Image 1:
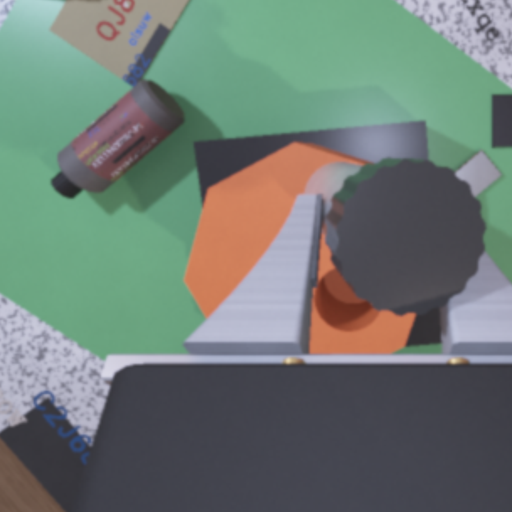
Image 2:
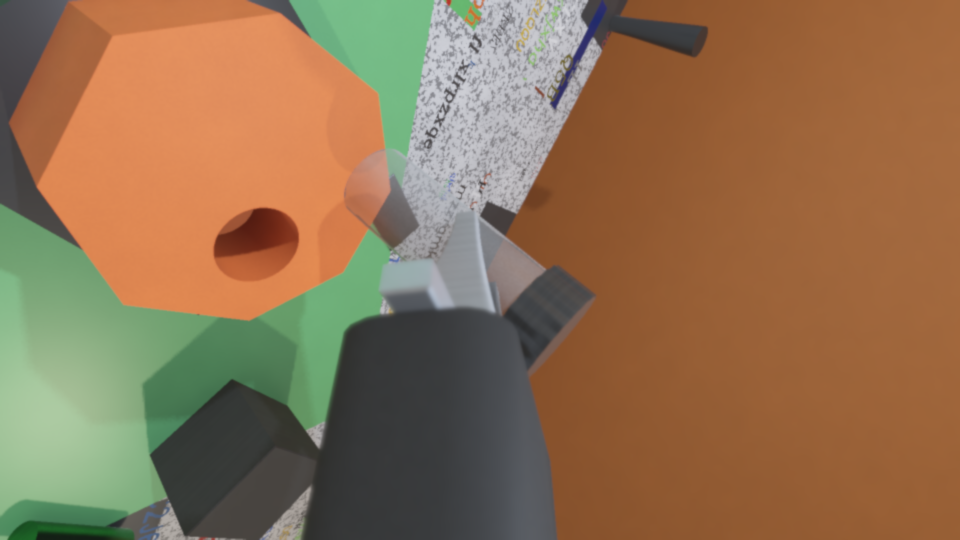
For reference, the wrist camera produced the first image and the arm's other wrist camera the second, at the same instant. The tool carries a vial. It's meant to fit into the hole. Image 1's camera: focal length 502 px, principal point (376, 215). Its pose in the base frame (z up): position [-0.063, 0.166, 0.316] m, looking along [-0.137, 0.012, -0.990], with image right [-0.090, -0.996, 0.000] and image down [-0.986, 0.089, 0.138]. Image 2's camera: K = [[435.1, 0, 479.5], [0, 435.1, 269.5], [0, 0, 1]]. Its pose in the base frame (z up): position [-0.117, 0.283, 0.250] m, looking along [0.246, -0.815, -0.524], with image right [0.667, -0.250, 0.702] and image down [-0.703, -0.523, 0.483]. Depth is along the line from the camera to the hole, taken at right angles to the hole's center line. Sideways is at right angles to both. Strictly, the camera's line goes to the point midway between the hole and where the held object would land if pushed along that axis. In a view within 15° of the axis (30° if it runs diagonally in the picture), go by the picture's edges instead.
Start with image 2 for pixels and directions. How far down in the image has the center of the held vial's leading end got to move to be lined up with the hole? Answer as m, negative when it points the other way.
0.043
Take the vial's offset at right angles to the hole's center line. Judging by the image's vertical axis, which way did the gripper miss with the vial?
Up
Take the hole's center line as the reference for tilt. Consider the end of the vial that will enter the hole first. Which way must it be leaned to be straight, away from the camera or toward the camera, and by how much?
Away from the camera, 14°
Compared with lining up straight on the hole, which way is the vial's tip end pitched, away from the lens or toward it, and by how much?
Toward the lens, 14°
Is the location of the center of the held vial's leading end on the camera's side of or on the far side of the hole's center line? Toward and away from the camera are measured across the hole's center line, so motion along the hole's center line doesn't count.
far side
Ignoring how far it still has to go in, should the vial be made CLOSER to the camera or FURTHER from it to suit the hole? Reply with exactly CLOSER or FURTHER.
CLOSER
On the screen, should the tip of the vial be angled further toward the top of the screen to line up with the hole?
No
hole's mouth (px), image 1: (348, 298)
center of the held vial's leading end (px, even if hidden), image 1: (340, 198)
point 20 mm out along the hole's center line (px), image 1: (345, 314)
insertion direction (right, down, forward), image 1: [0.00, -0.14, 0.99]
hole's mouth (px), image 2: (259, 245)
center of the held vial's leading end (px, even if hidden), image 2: (374, 181)
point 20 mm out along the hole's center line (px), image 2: (286, 273)
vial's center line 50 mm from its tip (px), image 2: (474, 267)
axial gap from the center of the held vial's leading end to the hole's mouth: 0.013 m
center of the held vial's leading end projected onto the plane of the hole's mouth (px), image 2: (354, 168)
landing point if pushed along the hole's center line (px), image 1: (342, 194)
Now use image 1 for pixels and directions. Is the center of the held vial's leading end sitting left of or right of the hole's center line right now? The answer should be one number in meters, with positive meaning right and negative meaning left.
-0.002
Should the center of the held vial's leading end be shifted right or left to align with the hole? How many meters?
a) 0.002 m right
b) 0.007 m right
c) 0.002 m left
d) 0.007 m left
a
